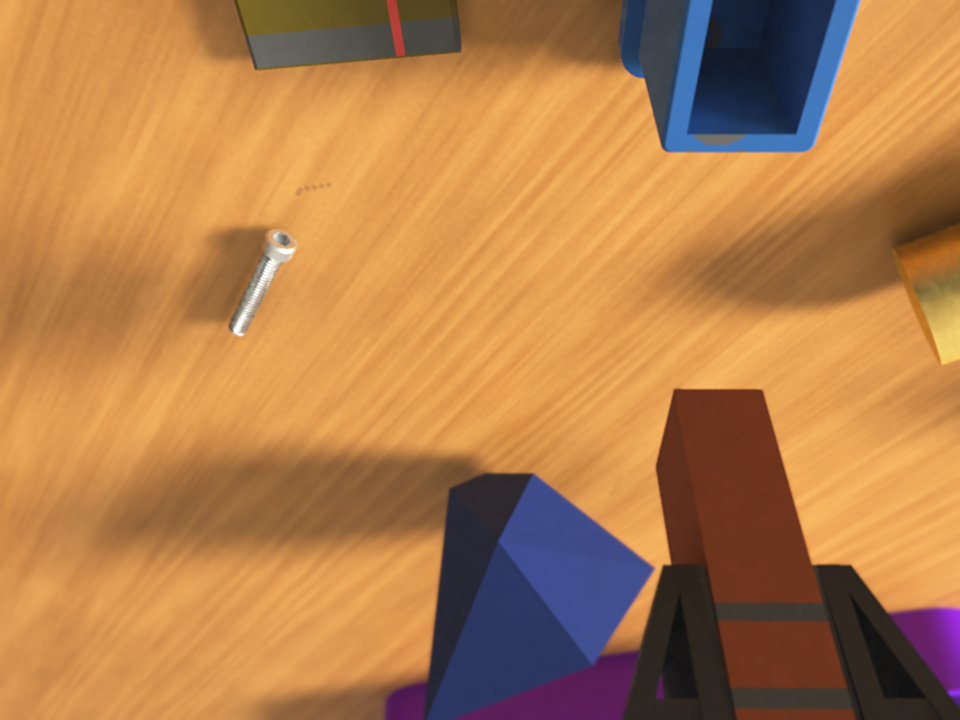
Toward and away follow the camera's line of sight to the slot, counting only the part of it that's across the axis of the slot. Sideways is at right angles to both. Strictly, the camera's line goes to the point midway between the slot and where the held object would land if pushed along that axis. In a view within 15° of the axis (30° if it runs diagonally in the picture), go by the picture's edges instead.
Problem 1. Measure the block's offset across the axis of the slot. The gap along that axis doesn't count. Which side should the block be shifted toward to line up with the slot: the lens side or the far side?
the lens side
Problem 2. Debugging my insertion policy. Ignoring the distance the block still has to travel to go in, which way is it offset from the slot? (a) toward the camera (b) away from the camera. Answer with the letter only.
b
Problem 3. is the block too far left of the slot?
yes
